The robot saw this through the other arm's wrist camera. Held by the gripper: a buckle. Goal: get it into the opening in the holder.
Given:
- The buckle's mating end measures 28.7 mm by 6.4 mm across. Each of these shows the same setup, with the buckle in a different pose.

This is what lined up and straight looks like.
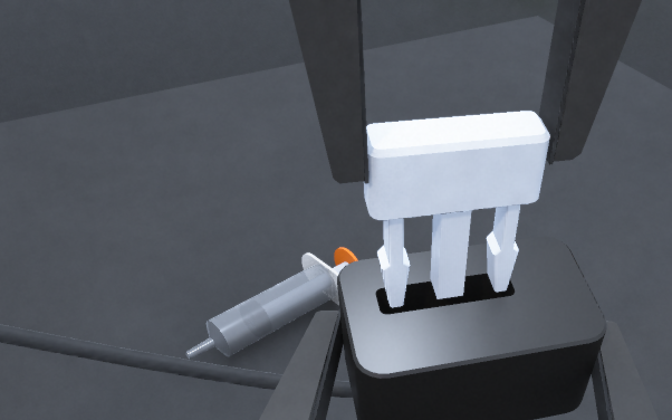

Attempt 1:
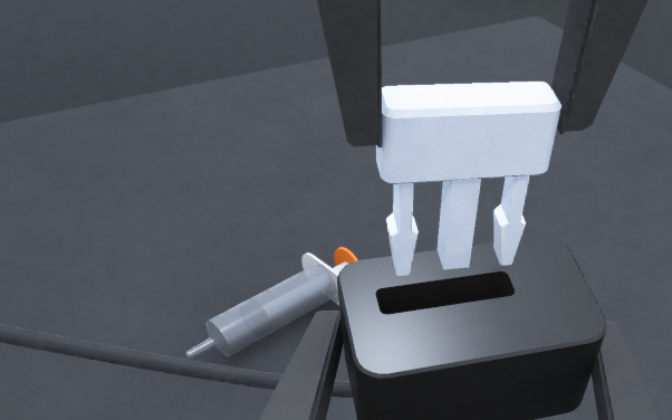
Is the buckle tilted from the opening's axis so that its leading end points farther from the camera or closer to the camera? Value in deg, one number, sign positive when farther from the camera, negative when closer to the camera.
-0.8
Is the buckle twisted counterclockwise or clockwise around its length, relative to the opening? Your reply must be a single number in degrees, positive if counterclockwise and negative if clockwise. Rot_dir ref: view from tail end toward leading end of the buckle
-1.5
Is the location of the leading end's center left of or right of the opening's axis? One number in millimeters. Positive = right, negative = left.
0.9
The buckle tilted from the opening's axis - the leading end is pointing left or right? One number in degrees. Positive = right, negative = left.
-1.4
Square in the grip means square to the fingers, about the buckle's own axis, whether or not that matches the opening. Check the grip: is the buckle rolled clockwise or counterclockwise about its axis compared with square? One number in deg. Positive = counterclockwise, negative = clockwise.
0.0
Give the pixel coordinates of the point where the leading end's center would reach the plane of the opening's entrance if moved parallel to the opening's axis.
(451, 273)

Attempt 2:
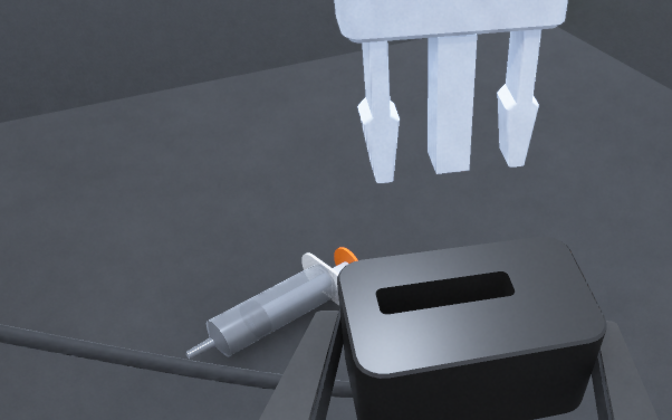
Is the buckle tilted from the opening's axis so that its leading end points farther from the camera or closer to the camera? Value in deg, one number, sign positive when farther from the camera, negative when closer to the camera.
-0.3
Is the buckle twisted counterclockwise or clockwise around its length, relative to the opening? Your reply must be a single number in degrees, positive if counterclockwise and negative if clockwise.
0.0
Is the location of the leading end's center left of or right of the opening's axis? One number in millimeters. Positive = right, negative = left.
-1.3
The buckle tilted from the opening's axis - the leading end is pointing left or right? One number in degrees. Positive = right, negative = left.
1.4
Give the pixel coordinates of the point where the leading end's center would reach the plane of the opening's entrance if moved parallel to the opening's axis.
(439, 309)

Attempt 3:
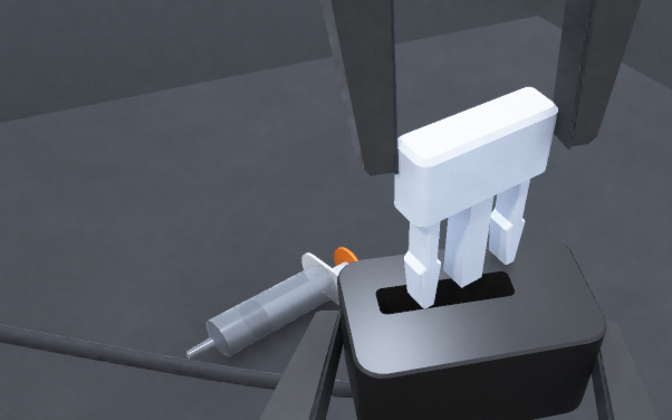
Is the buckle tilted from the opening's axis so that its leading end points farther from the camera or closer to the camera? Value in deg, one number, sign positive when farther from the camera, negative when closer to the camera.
1.2
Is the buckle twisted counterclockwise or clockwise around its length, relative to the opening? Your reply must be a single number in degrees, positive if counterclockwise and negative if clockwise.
23.9
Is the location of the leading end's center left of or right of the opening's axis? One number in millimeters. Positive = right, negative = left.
3.2
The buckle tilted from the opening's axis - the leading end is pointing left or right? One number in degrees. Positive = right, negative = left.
-1.1
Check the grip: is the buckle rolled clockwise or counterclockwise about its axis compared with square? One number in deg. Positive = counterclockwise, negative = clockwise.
19.3
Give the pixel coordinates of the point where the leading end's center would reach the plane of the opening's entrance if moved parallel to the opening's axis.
(462, 277)

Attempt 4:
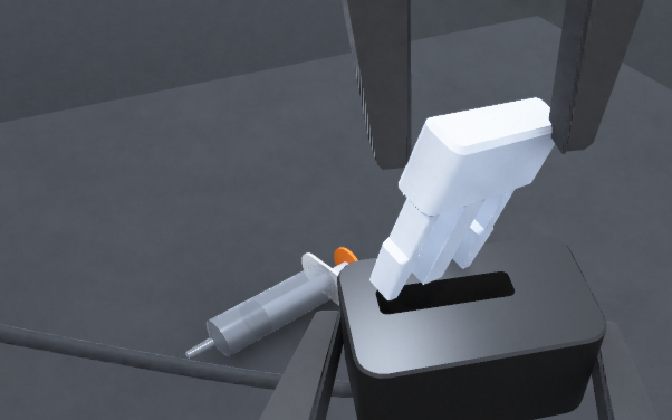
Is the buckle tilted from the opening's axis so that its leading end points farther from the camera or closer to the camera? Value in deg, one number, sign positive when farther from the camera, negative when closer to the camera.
-2.0
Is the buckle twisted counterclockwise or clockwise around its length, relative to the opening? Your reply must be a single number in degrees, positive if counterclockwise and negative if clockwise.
29.9
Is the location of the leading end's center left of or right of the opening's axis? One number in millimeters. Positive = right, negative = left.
-5.4
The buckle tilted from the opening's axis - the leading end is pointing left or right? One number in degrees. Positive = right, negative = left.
-19.4
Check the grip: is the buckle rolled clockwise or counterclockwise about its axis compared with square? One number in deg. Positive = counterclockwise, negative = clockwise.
29.3
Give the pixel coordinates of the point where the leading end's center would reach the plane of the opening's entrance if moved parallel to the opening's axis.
(421, 285)

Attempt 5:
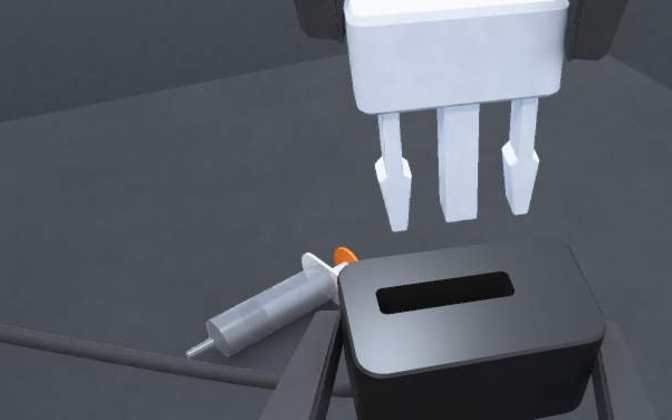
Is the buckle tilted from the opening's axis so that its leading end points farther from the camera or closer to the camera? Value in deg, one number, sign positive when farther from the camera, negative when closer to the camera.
-0.3
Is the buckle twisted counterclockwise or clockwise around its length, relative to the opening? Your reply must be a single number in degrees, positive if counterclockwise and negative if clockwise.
-2.4
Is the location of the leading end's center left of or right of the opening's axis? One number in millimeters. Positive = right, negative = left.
1.2
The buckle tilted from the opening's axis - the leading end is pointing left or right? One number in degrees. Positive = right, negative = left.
3.7
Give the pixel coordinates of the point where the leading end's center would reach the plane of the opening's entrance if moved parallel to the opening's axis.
(451, 301)

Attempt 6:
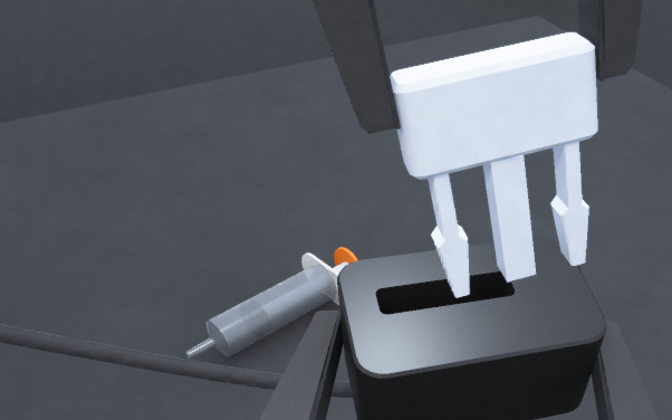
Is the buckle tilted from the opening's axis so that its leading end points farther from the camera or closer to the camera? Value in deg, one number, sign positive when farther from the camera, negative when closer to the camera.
-11.2
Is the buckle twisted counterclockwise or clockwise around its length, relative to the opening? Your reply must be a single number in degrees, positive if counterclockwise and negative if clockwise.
0.0
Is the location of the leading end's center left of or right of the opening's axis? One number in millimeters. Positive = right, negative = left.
13.7
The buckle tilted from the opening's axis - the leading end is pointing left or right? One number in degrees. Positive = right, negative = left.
13.6
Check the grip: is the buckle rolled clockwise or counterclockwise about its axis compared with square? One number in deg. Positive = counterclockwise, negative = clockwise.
0.0
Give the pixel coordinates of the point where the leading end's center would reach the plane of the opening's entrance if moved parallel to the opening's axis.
(506, 331)

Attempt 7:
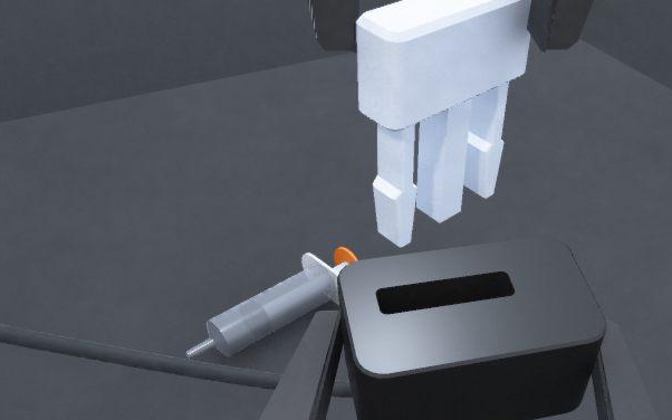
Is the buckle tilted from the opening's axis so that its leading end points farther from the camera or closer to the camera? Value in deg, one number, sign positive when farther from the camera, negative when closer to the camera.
-3.1
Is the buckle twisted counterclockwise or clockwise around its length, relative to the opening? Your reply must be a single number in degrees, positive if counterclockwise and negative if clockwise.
31.5
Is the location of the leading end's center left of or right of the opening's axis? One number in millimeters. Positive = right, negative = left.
-2.6
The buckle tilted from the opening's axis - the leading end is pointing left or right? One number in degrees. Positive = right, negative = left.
-0.8
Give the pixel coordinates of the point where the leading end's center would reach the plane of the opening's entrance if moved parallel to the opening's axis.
(434, 291)
